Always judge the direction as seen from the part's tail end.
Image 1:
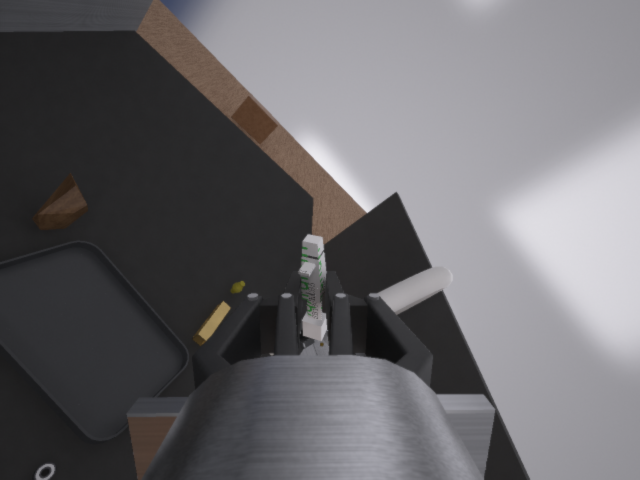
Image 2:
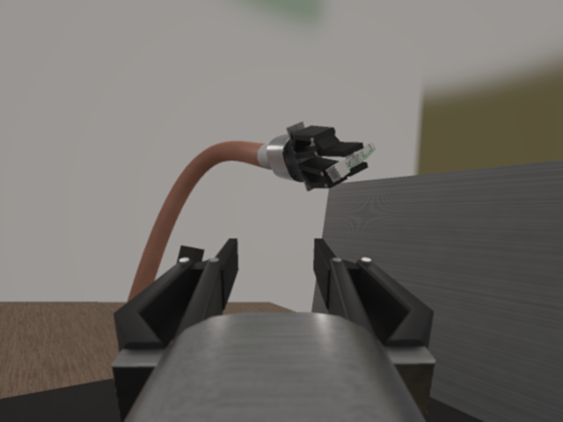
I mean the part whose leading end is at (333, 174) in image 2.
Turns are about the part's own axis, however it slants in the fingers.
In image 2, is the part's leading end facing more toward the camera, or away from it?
toward
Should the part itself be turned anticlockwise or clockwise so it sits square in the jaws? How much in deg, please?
anticlockwise, 22°
